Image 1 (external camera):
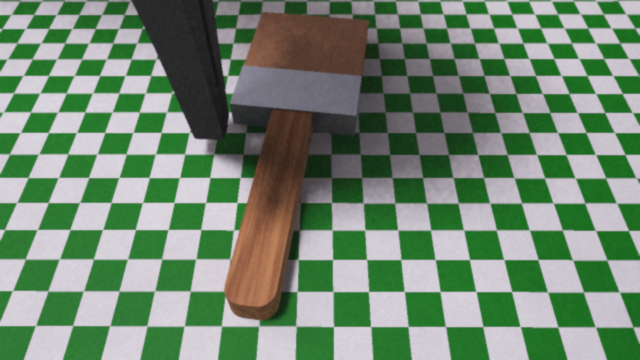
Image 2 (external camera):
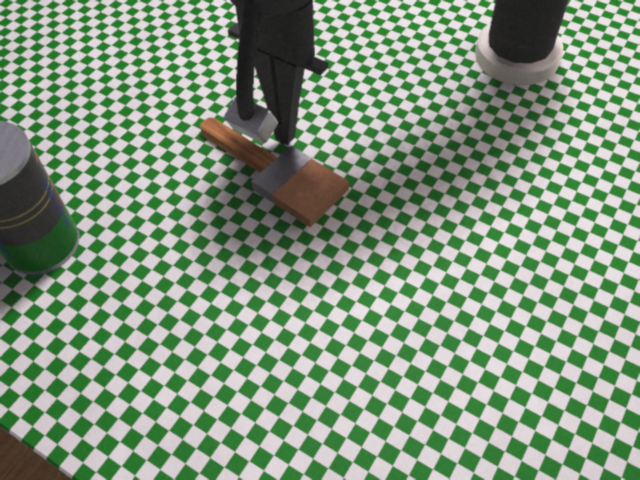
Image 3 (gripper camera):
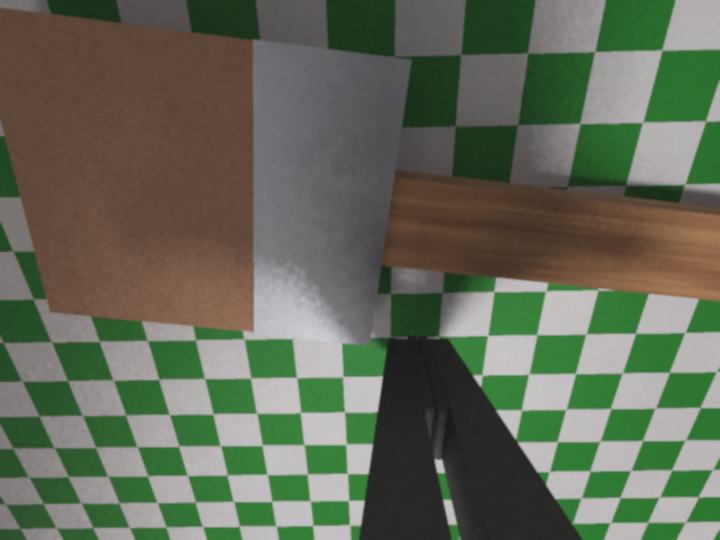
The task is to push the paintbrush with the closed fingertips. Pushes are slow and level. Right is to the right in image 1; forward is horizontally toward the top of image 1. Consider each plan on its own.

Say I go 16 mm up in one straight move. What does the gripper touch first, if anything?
Nothing

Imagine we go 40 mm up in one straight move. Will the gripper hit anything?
No.

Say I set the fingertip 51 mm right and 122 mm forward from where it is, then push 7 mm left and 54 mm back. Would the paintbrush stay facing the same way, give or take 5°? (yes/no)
yes

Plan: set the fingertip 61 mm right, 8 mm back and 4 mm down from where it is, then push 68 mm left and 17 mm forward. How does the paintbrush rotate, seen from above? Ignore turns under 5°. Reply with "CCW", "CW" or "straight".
CW

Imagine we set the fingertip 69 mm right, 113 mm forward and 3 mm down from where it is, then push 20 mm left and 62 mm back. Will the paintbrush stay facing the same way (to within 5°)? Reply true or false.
true

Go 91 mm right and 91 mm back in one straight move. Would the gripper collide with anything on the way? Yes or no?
Yes

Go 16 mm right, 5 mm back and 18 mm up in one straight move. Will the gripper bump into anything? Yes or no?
No
